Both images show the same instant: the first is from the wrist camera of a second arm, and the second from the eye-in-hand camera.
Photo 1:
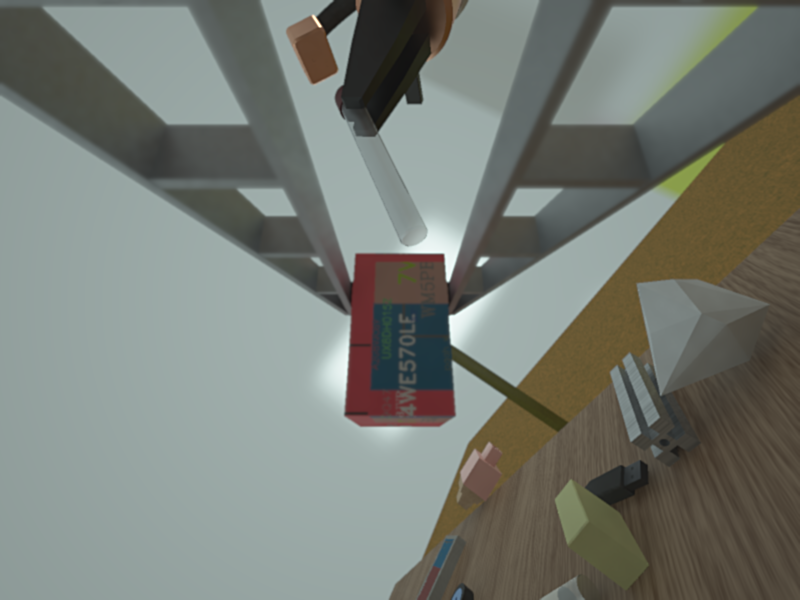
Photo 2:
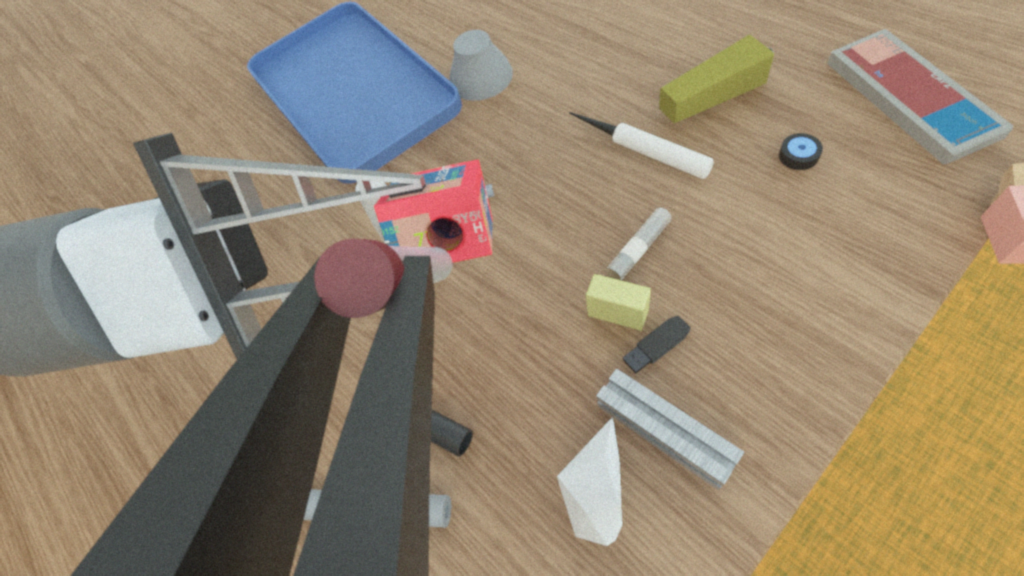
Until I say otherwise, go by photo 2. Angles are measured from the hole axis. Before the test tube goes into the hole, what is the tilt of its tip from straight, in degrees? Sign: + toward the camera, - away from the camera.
-19°
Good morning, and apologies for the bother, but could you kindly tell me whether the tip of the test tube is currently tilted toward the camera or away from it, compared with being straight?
Away
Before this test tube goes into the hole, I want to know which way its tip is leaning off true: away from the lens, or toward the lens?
Away from the lens
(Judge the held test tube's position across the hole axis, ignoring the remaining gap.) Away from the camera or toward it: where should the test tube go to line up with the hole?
Toward it
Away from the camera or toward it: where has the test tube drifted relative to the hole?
Away from it
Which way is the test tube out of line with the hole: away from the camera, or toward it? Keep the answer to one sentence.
It is out of line away from the camera.
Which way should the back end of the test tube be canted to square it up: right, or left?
It should be canted right.
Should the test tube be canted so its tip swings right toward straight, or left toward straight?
Left
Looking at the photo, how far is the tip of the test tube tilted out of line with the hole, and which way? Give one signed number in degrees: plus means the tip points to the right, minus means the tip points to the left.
8°
